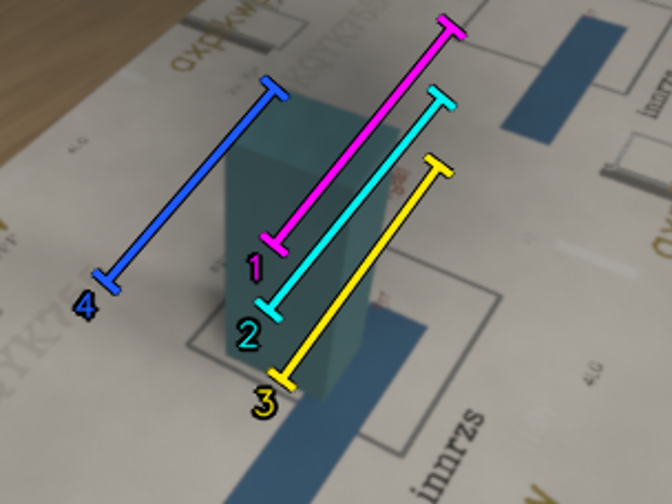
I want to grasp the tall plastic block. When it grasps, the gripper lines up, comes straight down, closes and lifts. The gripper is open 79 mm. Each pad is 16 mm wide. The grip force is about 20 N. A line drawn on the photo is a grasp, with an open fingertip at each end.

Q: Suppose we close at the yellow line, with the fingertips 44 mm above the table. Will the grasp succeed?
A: Yes
